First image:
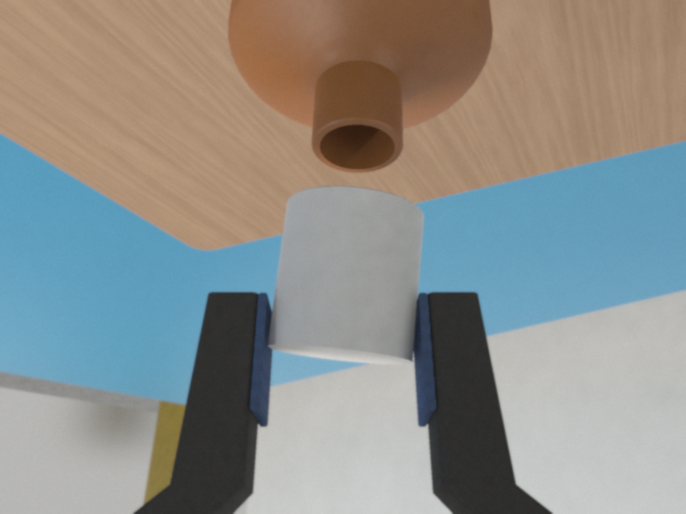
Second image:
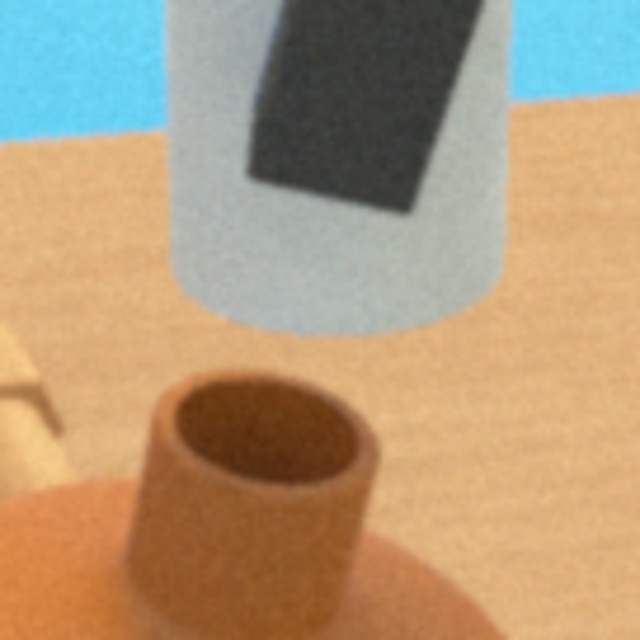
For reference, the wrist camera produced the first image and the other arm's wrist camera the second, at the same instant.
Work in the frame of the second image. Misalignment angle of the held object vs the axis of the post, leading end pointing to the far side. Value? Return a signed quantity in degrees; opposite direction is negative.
-4
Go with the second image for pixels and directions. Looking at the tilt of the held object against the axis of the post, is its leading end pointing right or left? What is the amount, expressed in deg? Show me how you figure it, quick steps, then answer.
Leading end at [336, 264]
10 mm back along its center line: [337, 130]
If it were straight, that would be at [365, 137]
The difference has a component of 29.6 px left
At about 14.92 px/mm, that's 29.6 / 14.92 = 2.0 mm
Its tail end leans asin(2.0 / 10) = 12° that way, so its leading end points right
=> right, 12 degrees
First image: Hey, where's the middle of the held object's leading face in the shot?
[355, 210]
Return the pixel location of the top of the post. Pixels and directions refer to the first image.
[357, 148]
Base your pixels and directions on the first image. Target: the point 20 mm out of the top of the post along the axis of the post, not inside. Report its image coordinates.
[355, 247]
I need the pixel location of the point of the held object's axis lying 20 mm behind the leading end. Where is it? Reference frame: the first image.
[342, 329]
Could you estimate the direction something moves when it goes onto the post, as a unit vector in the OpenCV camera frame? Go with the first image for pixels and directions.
[0.03, -0.90, 0.43]
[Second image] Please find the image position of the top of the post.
[267, 430]
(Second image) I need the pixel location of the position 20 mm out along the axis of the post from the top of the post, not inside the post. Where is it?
[321, 188]
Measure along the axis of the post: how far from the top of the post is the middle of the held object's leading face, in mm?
14.3 mm
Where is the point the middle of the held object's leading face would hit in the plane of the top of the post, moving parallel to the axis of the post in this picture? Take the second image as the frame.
[297, 434]
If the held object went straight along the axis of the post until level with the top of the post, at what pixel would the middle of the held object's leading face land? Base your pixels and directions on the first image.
[356, 140]
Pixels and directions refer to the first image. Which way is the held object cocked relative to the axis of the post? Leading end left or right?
right
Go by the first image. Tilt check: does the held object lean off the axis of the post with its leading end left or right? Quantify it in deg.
right, 5 degrees
